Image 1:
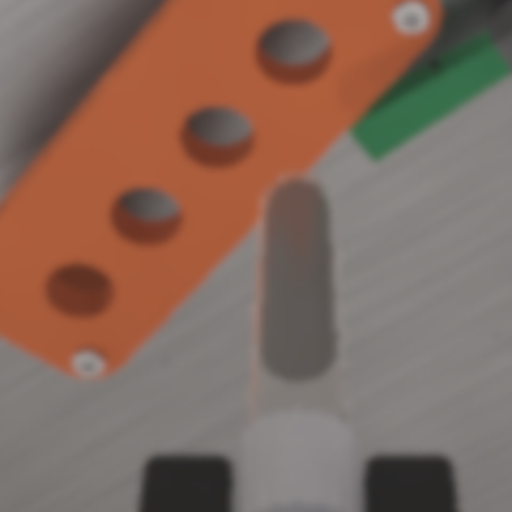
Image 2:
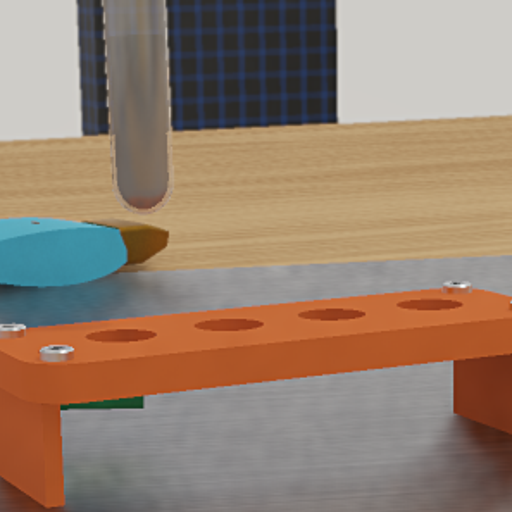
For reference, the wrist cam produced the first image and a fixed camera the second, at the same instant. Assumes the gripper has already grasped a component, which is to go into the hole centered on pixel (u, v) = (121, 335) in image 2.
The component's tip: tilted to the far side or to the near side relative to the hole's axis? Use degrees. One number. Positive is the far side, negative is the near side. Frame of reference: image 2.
1

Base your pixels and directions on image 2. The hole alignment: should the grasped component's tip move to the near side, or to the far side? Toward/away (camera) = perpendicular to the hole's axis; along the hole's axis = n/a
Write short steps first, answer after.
Image 2: tip at (144, 213), hole at (121, 335)
Image 1: tip at (297, 187), hole at (293, 52)
Let g be the gap along the axis, d the offset away from image 2's camera, and s the offset to the right in image 2
s ≈ 4.5 mm
In image 2 it looks 20.2 mm out along the axis: 0.98 g + 0.18 d = 20.2
In image 1 it looks 18.3 mm out along the axis: 0.52 g + 0.73 d + 0.44 s = 18.3
Solving: g = 19.0 mm, d = 8.8 mm
Answer: Near side
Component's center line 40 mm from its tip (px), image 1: (298, 436)
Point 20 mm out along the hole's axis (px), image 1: (292, 131)
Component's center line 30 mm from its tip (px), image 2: (135, 29)
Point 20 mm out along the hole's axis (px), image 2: (116, 214)
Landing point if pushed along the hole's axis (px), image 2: (148, 325)
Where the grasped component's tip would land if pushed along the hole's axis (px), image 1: (297, 108)
